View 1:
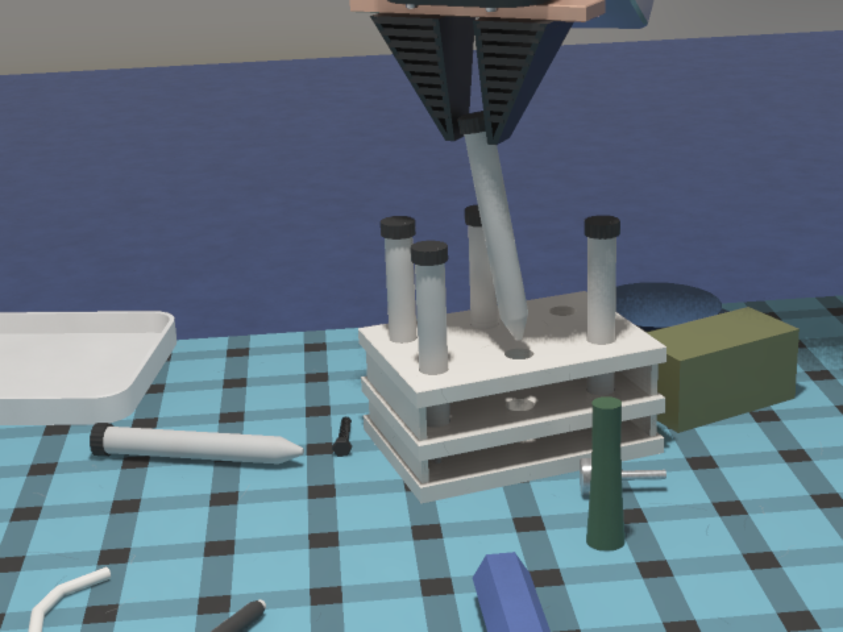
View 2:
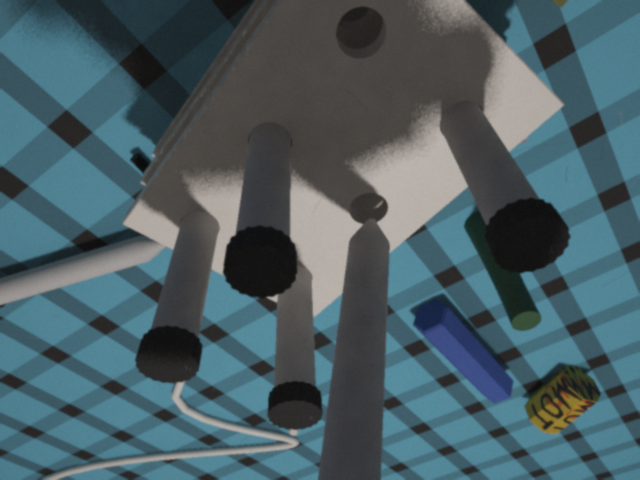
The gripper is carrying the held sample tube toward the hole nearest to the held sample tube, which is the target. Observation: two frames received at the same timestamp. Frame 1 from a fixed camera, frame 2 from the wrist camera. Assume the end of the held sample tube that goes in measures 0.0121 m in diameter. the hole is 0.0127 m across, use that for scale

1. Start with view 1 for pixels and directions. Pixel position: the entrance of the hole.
(519, 354)

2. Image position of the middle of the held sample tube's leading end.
(518, 339)

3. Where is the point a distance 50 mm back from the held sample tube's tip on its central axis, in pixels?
(497, 227)

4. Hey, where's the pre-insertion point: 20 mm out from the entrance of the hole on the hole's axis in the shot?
(518, 310)

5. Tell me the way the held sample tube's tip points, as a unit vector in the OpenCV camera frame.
[0.20, 0.93, 0.30]

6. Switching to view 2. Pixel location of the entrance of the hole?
(368, 209)

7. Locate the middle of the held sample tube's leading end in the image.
(371, 222)

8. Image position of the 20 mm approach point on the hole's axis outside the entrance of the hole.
(376, 249)

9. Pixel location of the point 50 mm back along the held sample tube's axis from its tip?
(359, 356)

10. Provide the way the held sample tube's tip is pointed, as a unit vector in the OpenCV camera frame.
[0.13, -0.66, 0.74]

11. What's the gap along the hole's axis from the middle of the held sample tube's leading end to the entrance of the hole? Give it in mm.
6.8 mm

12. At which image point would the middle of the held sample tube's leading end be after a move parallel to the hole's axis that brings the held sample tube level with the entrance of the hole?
(368, 209)

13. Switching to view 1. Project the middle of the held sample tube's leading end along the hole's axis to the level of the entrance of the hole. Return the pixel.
(519, 354)

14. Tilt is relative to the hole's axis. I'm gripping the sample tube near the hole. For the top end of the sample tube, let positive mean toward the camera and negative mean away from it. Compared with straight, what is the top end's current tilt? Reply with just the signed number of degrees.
-2.8

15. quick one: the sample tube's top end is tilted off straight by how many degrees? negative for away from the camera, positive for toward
-2.8°
